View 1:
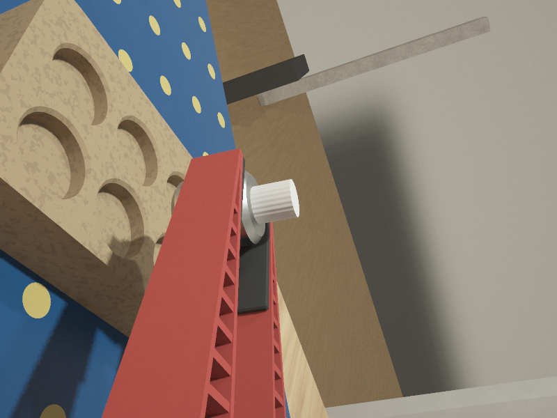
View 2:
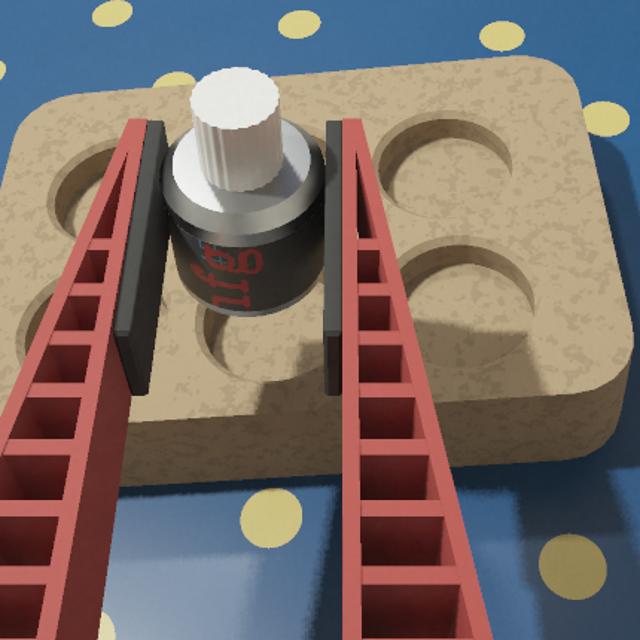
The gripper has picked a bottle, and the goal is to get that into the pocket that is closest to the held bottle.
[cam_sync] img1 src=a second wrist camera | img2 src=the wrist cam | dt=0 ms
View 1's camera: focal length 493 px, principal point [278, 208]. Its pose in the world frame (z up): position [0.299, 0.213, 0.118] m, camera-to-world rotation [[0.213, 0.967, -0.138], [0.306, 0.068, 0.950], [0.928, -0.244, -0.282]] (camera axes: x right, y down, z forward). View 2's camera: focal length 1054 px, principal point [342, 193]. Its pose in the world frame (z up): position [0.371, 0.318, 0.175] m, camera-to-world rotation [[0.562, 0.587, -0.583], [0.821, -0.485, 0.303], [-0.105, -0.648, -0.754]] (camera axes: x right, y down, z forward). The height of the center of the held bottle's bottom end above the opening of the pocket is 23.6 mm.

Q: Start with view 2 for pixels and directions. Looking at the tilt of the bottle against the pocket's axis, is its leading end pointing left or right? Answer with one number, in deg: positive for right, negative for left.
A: -6

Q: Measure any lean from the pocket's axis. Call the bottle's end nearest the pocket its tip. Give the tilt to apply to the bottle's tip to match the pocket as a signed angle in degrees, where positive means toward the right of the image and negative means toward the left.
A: +6°

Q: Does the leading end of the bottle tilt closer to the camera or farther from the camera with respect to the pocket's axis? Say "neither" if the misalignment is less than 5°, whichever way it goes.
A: neither

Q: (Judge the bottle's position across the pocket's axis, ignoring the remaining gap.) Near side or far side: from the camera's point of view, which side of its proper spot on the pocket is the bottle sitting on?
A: Near side
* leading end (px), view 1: [184, 218]
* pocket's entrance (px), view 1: [124, 219]
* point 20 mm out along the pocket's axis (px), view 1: [176, 204]
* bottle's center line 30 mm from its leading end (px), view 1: [277, 201]
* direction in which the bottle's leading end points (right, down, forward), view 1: [-0.96, 0.18, 0.21]
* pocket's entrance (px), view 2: [274, 312]
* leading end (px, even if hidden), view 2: [252, 262]
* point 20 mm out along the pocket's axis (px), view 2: [255, 242]
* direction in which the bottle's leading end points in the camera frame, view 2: [0.00, 0.65, 0.76]
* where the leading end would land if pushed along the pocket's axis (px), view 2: [275, 345]
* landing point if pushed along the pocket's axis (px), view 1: [121, 236]
